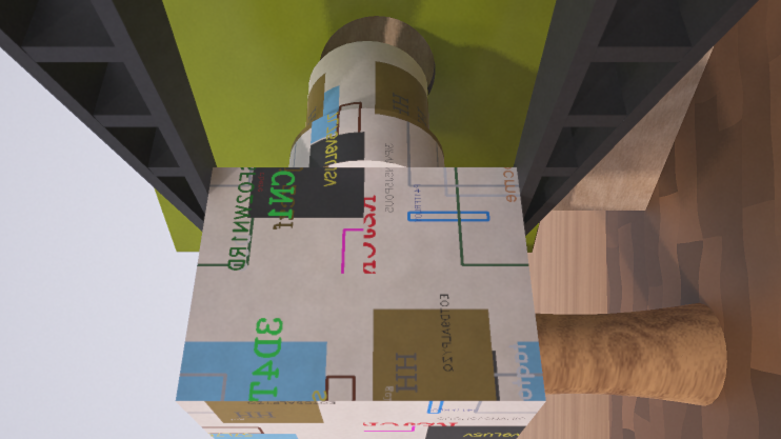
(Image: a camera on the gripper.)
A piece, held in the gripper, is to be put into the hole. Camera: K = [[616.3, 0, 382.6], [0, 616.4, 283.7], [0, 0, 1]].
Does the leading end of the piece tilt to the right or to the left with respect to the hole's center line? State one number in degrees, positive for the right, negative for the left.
-1
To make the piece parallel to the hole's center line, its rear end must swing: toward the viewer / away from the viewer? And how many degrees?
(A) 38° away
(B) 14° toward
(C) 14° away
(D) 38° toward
B
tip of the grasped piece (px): (368, 86)
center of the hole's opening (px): (377, 73)
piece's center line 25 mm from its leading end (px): (367, 172)
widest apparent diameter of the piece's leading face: 112 px
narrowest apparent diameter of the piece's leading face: 84 px
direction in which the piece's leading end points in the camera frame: [0.00, -0.89, 0.46]
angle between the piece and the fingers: 90°
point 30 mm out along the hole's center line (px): (376, 147)
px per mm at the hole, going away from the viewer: 3.8
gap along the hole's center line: 5.8 mm
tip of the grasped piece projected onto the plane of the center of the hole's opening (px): (368, 73)
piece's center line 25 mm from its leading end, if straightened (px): (366, 150)
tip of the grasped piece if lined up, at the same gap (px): (377, 86)
